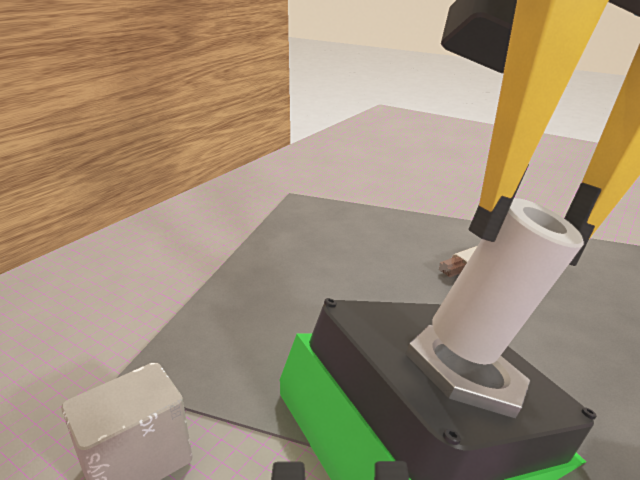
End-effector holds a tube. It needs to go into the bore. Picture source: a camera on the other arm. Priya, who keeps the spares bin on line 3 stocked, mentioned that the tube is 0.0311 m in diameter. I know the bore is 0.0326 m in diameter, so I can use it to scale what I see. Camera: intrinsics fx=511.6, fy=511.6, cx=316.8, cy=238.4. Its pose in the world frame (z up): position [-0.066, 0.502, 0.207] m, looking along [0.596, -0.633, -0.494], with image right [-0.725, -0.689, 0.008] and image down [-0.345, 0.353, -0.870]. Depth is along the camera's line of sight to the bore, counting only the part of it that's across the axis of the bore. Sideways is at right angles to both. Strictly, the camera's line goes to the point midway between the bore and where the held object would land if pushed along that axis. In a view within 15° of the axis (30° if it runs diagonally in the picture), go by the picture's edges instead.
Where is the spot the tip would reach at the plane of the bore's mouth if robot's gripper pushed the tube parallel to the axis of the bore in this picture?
(452, 362)

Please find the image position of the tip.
(465, 336)

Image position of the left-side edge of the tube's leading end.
(434, 315)

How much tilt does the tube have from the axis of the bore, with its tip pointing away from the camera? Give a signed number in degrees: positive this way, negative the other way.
10

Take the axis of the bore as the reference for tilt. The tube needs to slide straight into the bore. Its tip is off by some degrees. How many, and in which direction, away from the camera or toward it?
10 degrees, away from the camera.

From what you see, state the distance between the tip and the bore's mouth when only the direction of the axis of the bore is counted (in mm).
14 mm

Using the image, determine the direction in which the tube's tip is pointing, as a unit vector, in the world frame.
[0.26, 0.20, -0.94]

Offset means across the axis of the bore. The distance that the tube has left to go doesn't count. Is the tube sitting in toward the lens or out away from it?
in

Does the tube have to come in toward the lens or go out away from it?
out

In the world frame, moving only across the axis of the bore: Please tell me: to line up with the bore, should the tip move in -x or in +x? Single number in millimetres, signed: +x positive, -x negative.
-4

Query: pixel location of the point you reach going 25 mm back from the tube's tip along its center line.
(495, 292)

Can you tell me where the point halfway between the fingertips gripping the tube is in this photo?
(522, 248)

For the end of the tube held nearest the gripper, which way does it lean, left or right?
right

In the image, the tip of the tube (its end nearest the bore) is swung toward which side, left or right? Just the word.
left

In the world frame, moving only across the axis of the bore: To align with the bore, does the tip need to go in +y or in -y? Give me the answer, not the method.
-y

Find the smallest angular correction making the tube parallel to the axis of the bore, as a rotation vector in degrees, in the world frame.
[8, 8, 4]

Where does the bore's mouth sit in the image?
(471, 361)

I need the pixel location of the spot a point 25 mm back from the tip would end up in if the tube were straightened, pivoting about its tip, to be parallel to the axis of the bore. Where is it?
(490, 285)

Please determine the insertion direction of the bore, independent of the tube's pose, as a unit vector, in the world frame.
[0.11, 0.34, -0.93]

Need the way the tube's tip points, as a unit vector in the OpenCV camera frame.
[-0.33, 0.80, 0.50]
